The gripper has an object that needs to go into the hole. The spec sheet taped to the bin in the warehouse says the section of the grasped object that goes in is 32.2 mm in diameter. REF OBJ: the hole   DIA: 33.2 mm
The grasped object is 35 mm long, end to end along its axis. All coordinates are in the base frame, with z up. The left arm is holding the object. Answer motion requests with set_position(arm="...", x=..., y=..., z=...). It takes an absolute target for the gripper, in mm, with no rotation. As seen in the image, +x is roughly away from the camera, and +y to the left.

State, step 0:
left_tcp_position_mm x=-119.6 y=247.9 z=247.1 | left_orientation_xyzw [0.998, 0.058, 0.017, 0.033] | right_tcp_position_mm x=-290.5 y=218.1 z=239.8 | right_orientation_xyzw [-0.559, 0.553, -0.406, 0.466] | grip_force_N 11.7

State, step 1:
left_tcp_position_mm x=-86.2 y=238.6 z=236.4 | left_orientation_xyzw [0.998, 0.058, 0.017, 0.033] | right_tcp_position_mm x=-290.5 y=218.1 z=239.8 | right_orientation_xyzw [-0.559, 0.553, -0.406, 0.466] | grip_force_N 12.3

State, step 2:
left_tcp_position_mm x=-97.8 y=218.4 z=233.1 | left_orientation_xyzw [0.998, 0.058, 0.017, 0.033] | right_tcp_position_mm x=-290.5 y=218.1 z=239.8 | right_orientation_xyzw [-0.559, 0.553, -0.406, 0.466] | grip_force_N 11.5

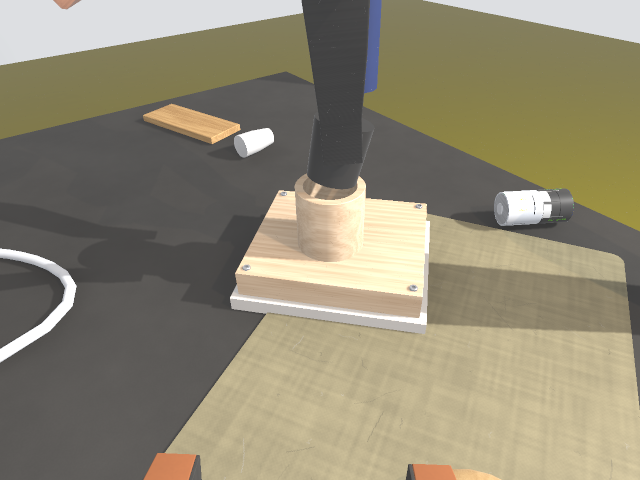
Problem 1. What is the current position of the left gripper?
x=-97.8 y=218.4 z=233.1
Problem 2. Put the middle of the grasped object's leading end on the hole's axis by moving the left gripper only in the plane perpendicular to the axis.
set_position(arm="left", x=-95.8, y=219.5, z=233.1)
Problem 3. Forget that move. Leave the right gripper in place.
set_position(arm="right", x=-290.5, y=218.1, z=239.8)
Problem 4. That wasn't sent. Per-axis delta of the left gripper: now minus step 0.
x=21.8 y=-29.5 z=-14.0
